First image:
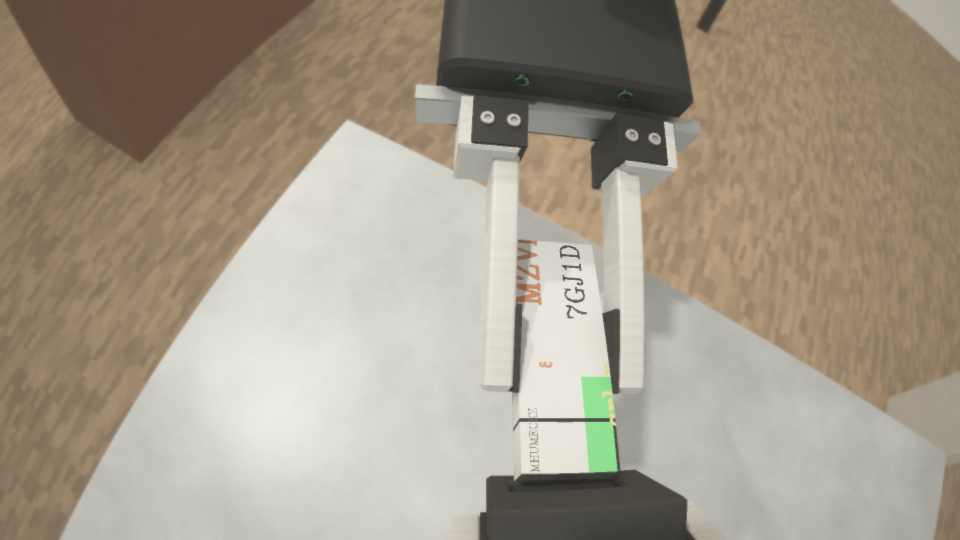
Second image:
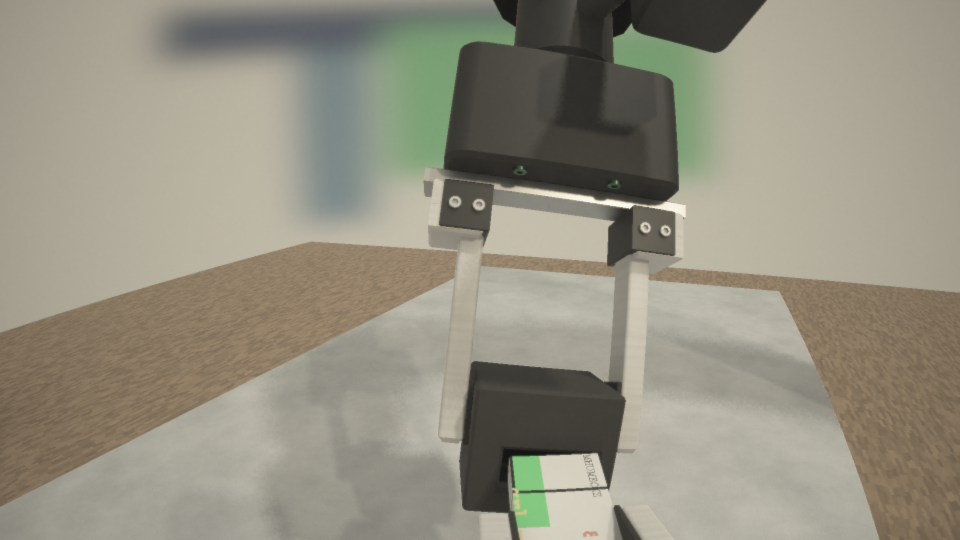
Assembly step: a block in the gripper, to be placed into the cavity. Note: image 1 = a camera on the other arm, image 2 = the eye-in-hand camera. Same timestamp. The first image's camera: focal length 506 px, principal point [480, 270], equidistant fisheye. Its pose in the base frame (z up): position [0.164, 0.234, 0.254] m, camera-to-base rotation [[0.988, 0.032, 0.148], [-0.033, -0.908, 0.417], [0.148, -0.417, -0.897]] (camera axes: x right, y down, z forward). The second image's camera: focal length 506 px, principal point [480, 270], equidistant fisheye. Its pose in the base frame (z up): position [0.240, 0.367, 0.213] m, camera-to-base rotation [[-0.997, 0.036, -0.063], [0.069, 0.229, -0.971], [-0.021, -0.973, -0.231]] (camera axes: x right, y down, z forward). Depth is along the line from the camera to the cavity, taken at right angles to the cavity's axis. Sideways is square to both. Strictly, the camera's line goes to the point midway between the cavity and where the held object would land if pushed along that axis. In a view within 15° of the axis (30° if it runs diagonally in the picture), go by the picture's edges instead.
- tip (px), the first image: [567, 476]
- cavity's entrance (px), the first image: [565, 483]
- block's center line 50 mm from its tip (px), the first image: [555, 320]
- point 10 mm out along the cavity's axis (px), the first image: [565, 450]
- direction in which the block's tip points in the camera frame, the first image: [0.00, 0.83, -0.56]
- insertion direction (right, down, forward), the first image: [0.00, 0.98, -0.21]
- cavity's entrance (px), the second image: [548, 473]
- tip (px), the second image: [552, 467]
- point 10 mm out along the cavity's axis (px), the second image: [555, 485]
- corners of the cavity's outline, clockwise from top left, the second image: [503, 449], [598, 454], [591, 493], [498, 489]
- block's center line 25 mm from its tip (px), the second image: [563, 527]
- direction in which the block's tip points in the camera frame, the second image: [-0.02, -0.38, 0.92]
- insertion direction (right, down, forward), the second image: [-0.06, -0.01, 1.00]
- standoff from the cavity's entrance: 2.8 mm
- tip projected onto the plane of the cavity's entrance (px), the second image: [550, 464]
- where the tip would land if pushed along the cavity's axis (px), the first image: [566, 486]

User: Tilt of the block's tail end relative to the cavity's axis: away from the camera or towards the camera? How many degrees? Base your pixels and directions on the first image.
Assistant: away, 22°

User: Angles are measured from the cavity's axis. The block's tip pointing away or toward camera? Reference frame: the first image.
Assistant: toward

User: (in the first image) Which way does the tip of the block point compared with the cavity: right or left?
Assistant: Right

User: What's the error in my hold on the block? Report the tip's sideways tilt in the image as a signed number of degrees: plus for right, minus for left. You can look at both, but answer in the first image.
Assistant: 4°

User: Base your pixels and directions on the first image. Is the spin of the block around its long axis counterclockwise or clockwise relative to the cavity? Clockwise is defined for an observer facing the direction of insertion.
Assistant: counterclockwise

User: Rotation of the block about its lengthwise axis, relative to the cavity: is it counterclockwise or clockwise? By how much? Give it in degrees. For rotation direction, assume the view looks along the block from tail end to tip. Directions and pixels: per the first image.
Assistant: counterclockwise, 7°

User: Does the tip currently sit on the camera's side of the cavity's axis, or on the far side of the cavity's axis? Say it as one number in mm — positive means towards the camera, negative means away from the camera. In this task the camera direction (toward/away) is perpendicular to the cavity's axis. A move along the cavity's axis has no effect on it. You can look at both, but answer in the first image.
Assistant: 3.1

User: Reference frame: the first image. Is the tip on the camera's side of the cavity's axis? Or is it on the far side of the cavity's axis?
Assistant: camera's side

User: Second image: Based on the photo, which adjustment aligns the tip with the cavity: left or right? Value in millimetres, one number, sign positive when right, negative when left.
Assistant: -1.8

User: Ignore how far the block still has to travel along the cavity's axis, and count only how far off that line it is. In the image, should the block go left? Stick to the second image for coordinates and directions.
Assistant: Yes
